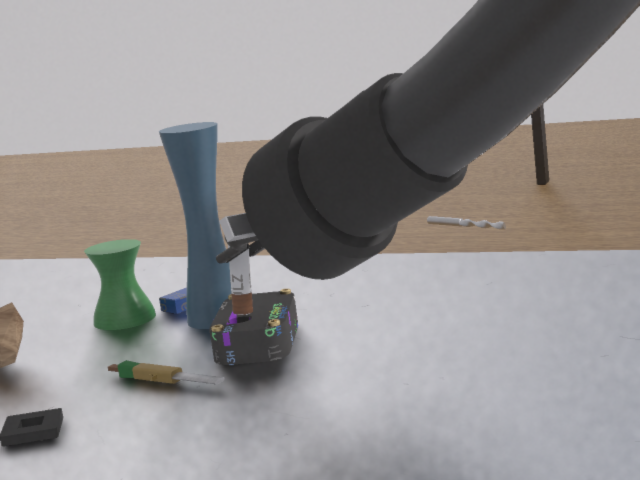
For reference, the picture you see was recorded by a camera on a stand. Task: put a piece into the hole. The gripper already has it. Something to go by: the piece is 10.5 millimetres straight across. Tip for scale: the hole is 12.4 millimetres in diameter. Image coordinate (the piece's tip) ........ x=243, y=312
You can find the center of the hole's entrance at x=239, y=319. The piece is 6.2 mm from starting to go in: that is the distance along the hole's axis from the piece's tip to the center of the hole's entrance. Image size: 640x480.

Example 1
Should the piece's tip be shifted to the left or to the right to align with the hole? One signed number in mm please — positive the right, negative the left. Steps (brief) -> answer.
Tip at x=243, y=312, hole at x=239, y=319
Gap along the axis ≈ 6.2 mm
Pushed straight in, it lands at x=244, y=323
Its miss has a component of 4.8 px to the right
Scale that way ≈ 1.91 px/mm
Offset = 4.8 / 1.91 = 2.5 mm
So: -2.5
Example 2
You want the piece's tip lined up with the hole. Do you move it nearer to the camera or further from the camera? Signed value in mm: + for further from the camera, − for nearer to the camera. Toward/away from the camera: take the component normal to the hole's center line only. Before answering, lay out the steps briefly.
Tip at x=243, y=312, hole at x=239, y=319
Gap along the axis ≈ 6.2 mm
Pushed straight in, it lands at x=244, y=323
Its miss has a component of 5.6 px nearer to the camera
Scale that way ≈ 0.56 px/mm
Offset = 5.6 / 0.56 = 10.0 mm
So: +10.0
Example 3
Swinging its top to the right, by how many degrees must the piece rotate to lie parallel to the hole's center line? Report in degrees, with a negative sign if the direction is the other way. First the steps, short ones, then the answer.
Tip at x=243, y=312
30 mm back along its center line: x=239, y=256
If it were straight, that would be at x=234, y=257
The difference has a component of 4.2 px to the right
At about 1.95 px/mm, that's 4.2 / 1.95 = 2.2 mm
Its top leans asin(2.2 / 30) = 4° that way, so its tip points to the left
So: -4
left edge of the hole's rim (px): x=227, y=320
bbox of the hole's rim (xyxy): [227, 315, 250, 322]
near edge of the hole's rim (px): x=239, y=322
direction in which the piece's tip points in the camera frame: [0.06, 0.98, 0.17]
